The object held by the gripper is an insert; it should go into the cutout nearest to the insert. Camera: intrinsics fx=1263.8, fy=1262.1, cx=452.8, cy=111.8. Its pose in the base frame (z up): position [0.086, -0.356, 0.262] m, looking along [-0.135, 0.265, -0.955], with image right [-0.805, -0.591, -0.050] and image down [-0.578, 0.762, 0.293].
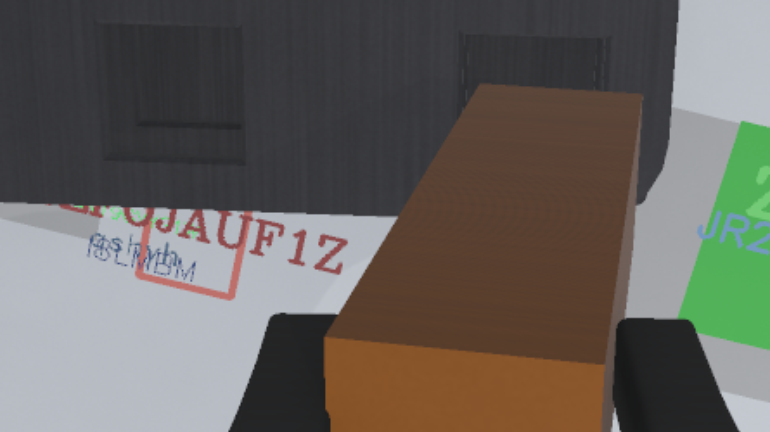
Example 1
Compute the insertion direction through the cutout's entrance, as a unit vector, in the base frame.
[0.00, 0.00, -1.00]

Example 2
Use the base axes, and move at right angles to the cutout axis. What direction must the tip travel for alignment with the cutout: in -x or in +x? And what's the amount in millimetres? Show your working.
Move right ≈ -3.6 mm, along [-0.76, -0.65, 0.00]
Move away from the camera ≈ -0.3 mm, along [-0.65, 0.76, 0.00]
x: -3.6 × -0.76 + -0.3 × -0.65 = 2.9 mm
Answer: +x, 2.9 mm

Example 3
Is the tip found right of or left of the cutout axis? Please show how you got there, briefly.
Tip at (557, 165), cutout at (532, 105)
Gap along the axis ≈ 32.8 mm
Pushed straight in, it lands at (552, 105)
Its miss has a component of 20.1 px right
Scale that way ≈ 5.5 px/mm
Offset = 20.1 / 5.5 = 3.7 mm
Answer: Right

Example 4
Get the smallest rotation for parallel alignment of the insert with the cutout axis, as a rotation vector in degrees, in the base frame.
[4, -6, 0]

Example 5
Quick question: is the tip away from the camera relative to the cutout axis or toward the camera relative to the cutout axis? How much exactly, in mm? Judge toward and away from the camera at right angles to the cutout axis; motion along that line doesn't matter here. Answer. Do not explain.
Away, 0.3 mm

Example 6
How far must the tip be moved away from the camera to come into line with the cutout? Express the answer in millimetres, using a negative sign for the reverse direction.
-0.3

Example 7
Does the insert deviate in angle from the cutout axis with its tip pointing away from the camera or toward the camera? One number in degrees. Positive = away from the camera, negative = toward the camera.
1

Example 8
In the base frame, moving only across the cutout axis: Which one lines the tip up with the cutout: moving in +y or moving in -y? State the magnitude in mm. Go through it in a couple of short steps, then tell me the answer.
Move right ≈ -3.6 mm, along [-0.76, -0.65, 0.00]
Move away from the camera ≈ -0.3 mm, along [-0.65, 0.76, 0.00]
y: -3.6 × -0.65 + -0.3 × 0.76 = 2.1 mm
Answer: +y, 2.1 mm

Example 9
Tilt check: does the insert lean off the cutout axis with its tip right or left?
Right
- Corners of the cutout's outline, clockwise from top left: (463, 35), (605, 39), (598, 173), (460, 168)
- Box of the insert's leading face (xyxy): [476, 83, 642, 246]
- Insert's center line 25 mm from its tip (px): (538, 223)
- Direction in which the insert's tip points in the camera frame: [0.18, -0.28, 0.94]
